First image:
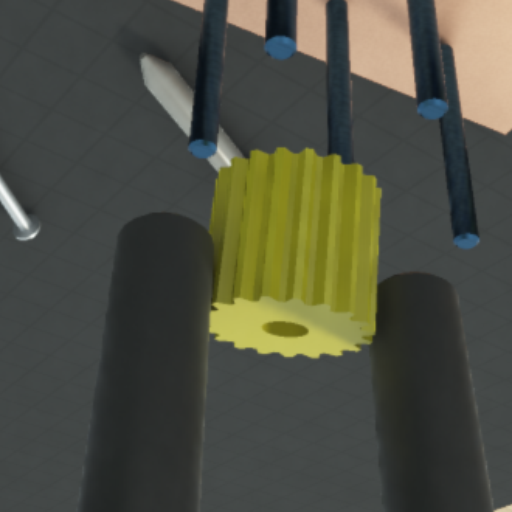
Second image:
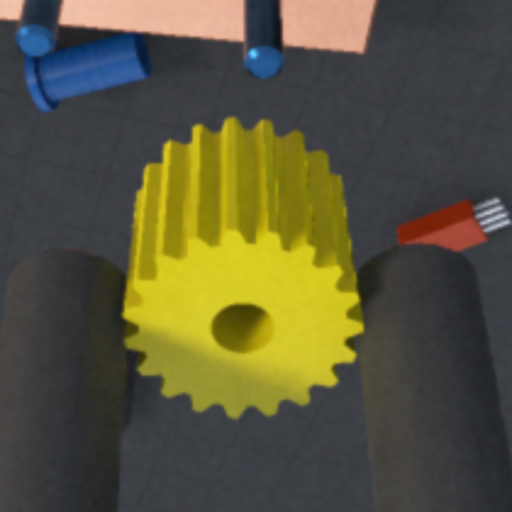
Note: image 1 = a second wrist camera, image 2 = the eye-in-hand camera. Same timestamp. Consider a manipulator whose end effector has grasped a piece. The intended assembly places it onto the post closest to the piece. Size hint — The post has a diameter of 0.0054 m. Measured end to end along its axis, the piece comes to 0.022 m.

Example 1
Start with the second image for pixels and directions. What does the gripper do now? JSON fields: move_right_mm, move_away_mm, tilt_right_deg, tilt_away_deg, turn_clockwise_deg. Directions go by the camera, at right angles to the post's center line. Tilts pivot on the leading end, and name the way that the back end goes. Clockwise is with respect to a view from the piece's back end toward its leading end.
{"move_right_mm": 3.4, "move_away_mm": 0.3, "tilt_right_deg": 0, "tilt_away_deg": 10, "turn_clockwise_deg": 0}
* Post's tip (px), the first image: (280, 51)
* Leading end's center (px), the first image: (297, 188)
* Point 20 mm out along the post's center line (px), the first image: (278, 144)
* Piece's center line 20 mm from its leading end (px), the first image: (286, 317)
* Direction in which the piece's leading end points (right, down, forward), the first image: [0.10, -0.86, 0.50]
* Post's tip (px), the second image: (264, 66)
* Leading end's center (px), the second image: (240, 207)
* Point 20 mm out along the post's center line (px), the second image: (268, 167)
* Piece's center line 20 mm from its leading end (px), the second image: (242, 317)
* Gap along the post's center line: 27.2 mm
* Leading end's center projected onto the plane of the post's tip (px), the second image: (239, 65)
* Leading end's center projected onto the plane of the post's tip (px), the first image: (299, 57)
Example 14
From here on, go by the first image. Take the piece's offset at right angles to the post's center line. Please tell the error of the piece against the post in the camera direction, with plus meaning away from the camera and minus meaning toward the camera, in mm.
+1.4 mm
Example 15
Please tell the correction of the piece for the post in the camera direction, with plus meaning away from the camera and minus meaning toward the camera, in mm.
-1.4 mm
